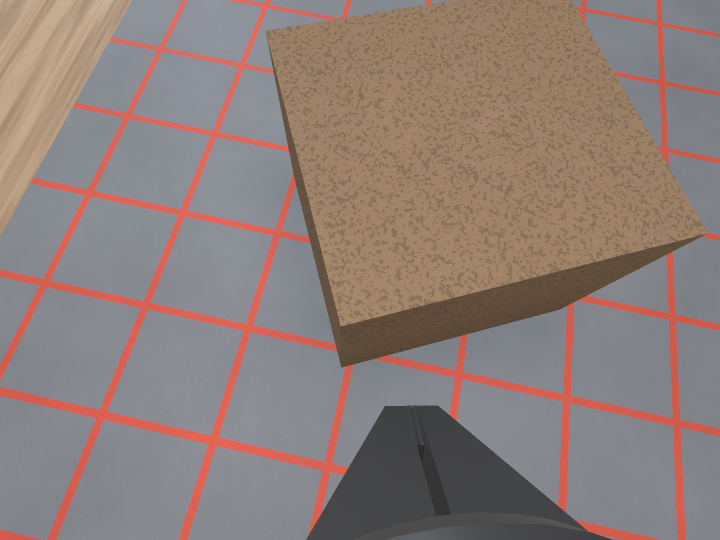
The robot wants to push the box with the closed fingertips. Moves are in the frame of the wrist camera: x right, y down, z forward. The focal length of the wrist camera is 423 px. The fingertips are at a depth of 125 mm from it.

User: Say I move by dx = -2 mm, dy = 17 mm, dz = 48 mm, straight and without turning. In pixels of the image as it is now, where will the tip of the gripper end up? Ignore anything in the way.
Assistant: (391, 417)

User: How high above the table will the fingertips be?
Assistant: 11 mm

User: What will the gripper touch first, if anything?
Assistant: Nothing

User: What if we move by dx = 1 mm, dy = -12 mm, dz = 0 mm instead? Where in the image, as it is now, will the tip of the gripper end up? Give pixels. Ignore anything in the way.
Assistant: (414, 373)
